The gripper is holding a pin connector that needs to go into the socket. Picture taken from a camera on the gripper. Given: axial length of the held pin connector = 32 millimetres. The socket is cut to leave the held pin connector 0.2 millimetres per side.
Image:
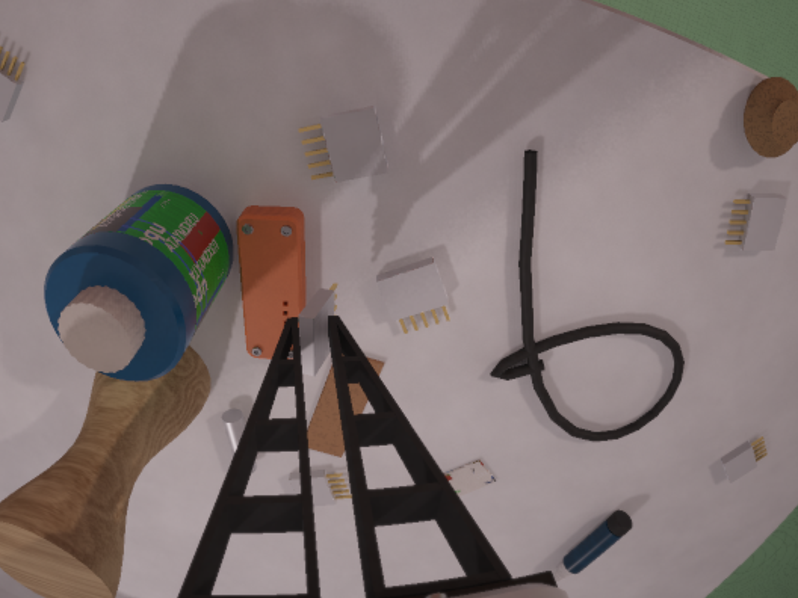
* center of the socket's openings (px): (286, 323)
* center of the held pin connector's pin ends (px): (335, 306)
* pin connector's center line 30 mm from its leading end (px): (308, 344)
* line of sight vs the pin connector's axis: 36°
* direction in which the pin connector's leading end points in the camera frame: [0.40, -0.38, 0.83]
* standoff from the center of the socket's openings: 0.0084 m
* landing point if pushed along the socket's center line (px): (337, 295)
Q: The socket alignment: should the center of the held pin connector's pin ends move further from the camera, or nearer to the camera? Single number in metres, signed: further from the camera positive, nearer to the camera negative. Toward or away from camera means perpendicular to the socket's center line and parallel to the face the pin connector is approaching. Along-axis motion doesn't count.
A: 0.0207
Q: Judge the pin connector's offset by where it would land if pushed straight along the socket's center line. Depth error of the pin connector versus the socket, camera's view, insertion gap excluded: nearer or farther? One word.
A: nearer
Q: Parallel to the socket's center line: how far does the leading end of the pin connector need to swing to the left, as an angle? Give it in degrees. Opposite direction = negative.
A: 13
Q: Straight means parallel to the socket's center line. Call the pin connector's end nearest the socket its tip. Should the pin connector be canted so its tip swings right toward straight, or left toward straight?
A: Left
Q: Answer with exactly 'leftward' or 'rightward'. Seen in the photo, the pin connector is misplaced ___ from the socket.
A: rightward
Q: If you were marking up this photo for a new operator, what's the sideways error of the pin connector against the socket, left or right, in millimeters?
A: Right, 18.5 mm
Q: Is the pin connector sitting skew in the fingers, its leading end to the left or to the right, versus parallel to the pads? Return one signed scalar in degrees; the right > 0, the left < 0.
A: 25
